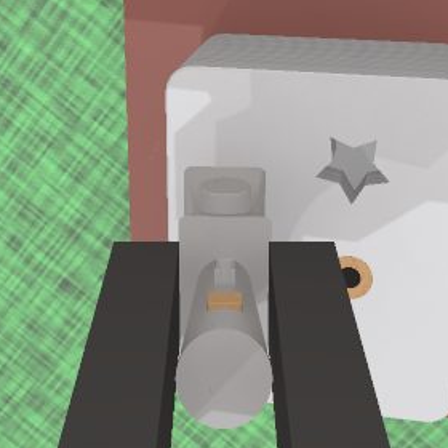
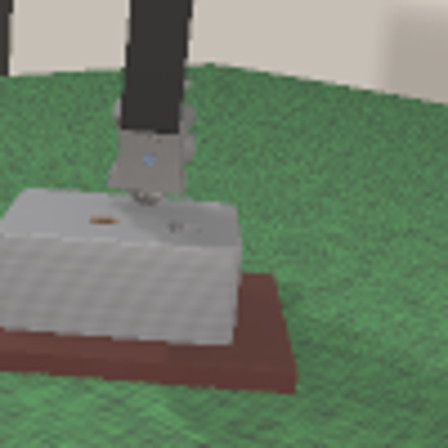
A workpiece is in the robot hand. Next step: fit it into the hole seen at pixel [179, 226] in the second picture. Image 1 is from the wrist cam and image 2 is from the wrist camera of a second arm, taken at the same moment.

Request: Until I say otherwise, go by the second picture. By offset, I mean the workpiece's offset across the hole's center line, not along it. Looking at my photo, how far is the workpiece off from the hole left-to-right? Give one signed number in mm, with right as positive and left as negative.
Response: -10.2 mm
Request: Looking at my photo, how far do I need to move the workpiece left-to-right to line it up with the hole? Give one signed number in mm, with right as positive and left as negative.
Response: +10.2 mm
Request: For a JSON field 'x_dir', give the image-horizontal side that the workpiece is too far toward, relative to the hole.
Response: left
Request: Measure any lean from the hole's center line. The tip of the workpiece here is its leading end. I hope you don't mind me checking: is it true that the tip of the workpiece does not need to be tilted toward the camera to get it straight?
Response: No
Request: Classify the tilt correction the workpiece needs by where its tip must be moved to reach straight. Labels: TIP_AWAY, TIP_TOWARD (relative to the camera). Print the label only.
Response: TIP_TOWARD
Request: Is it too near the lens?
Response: No
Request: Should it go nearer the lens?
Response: Yes
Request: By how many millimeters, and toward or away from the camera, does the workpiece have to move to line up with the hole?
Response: 22.9 mm toward the camera.
